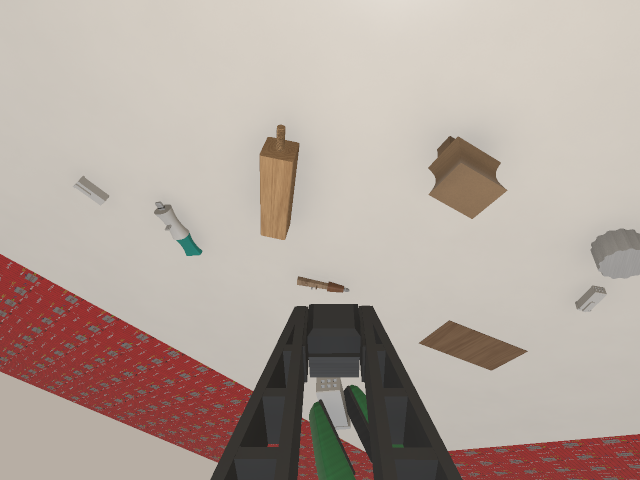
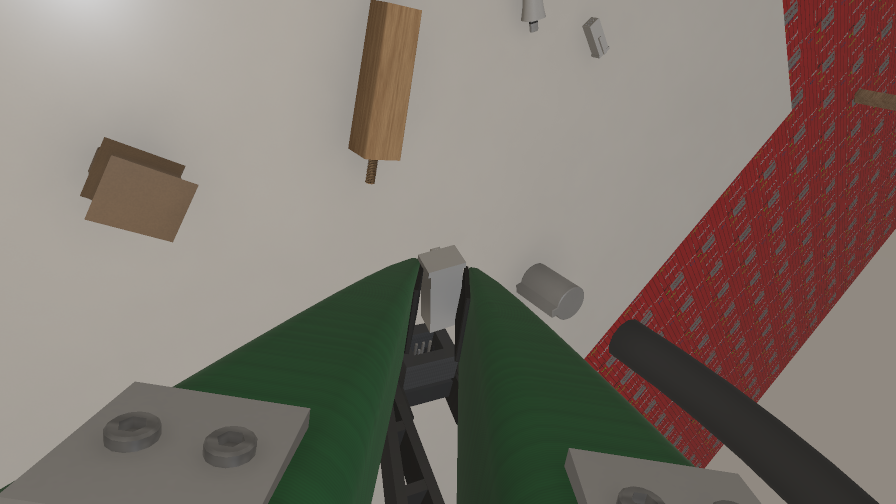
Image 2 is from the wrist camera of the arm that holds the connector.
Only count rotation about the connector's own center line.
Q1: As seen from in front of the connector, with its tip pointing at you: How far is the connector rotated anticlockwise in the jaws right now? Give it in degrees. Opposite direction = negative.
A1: -29

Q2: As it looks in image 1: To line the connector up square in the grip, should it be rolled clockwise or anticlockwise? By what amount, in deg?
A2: anticlockwise, 29 degrees
